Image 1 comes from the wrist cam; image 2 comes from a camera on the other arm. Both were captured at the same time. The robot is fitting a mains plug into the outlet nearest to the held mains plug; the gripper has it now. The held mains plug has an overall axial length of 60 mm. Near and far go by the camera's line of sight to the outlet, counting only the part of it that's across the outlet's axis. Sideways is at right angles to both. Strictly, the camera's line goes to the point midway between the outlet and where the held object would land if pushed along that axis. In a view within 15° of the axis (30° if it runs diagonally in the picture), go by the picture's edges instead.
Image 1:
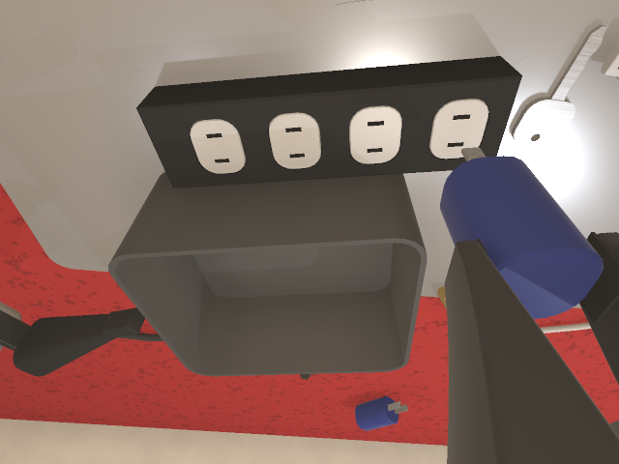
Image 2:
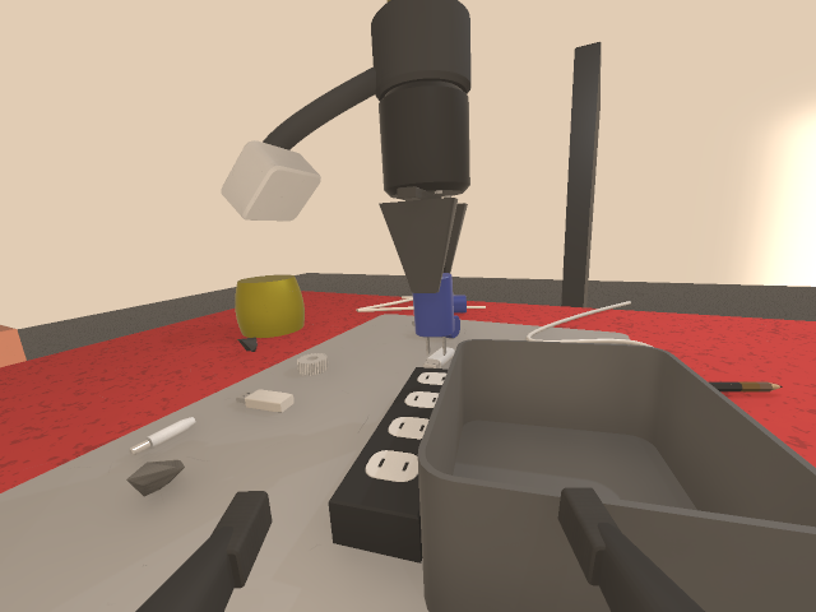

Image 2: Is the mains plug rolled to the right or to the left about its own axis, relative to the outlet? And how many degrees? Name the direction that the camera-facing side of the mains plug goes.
left, 0.4°

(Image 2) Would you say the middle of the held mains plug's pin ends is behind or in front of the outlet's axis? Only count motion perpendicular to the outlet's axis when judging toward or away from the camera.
in front

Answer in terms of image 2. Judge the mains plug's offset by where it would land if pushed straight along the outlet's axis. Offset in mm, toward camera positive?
2.9 mm

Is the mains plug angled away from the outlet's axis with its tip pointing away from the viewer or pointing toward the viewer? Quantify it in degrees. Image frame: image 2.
toward, 0.2°

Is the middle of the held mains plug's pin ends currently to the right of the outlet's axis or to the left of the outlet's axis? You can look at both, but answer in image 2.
right

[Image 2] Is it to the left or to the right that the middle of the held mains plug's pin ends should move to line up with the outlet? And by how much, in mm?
left, 1.6 mm

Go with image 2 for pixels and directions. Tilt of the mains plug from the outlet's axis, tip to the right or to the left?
right

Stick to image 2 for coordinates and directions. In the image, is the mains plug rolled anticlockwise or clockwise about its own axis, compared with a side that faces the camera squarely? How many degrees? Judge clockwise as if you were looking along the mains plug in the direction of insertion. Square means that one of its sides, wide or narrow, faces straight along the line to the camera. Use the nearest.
Unclear from this view: somewhere between 38.0° clockwise and 6.0° clockwise. I'd look again from closer, or from another side.

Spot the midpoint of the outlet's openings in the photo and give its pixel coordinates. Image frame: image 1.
(458, 131)

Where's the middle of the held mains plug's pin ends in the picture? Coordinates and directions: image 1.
(466, 163)

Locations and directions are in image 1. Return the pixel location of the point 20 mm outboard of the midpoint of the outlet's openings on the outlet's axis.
(473, 157)

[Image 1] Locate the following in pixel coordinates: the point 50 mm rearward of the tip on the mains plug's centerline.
(522, 261)

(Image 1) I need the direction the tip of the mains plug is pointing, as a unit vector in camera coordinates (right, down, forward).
[0.03, -0.67, 0.74]

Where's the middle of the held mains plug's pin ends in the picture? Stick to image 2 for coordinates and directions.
(436, 353)

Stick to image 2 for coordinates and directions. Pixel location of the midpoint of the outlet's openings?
(435, 378)

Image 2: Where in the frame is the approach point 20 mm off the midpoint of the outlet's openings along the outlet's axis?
(434, 353)

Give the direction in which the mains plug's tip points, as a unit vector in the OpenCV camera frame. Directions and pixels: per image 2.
[0.08, 0.97, 0.22]

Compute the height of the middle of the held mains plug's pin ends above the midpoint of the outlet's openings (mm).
20.9 mm

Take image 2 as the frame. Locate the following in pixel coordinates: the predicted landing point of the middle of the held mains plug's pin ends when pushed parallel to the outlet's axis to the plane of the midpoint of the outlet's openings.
(437, 379)

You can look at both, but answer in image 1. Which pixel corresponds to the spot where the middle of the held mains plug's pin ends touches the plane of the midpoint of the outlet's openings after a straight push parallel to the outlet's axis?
(451, 136)
